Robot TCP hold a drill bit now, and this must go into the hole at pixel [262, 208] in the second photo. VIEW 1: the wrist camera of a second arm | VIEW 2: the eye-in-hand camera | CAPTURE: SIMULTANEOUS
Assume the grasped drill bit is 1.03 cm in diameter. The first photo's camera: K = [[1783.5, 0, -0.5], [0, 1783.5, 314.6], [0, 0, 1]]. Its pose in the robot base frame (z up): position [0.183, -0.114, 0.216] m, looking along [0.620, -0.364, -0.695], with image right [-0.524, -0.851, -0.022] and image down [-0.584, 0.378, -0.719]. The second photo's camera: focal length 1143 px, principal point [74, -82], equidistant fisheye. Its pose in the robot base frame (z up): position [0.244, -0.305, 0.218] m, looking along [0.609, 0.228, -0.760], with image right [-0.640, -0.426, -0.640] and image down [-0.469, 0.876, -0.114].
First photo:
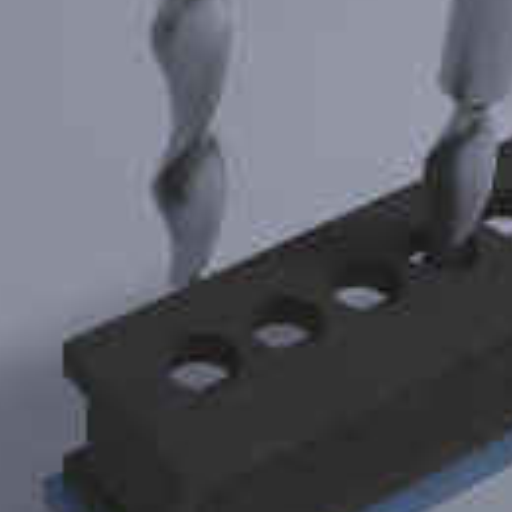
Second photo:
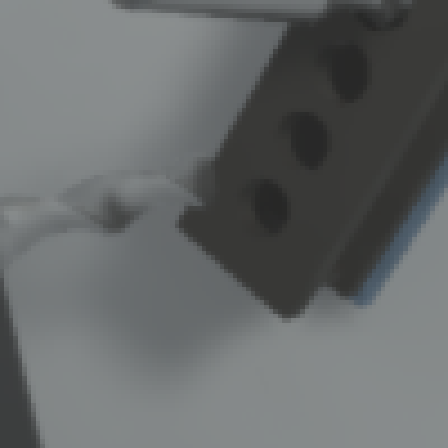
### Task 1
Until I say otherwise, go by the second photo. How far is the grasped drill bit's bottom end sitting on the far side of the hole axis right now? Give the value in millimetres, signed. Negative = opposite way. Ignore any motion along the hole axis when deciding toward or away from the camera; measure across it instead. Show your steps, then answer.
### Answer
The second photo: leading end at [204, 179], hole at [262, 208]
The first photo: leading end at [187, 266], hole at [203, 360]
Let g be the gap along the axis, d the offset away from the second photo's camera, and s the offset downward in the second photo
s ≈ -6.8 mm
In the second photo it looks 9.1 mm out along the axis: 0.52 g + 0.86 d + 0.03 s = 9.1
In the first photo it looks 13.0 mm out along the axis: 0.7 g + 0.08 d - 0.71 s = 13.0
Solving: g = 11.2 mm, d = 4.0 mm
So: +4.0
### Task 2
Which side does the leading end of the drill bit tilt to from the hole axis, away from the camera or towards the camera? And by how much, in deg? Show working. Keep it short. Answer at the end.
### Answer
If it were straight, the drill bit would be seen about 34° from end-on
It's seen about 35° from end-on
Its back end leans 35 - 34 = 1° away from the camera, so its leading end points towards the camera
So: Towards, 1°
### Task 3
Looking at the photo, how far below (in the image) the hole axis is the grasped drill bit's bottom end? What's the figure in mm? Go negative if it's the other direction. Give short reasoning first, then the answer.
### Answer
Leading end at [204, 179], hole at [262, 208]
Gap along the axis ≈ 11.2 mm
Pushed straight in, it lands at [238, 175]
Its miss has a component of 36.4 px up in the image
Scale that way ≈ 5.38 px/mm
Offset = 36.4 / 5.38 = 6.8 mm
So: -6.8
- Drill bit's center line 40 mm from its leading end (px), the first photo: [190, 42]
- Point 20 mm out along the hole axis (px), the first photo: [211, 255]
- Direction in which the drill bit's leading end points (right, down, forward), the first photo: [0.07, 0.67, 0.74]
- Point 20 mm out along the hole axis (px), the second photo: [202, 219]
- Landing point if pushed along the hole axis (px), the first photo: [183, 323]
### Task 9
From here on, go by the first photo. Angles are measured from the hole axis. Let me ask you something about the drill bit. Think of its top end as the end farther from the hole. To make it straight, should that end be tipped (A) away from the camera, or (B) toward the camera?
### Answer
A
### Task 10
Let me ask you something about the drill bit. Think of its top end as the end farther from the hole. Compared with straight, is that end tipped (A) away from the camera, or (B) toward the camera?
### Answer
B
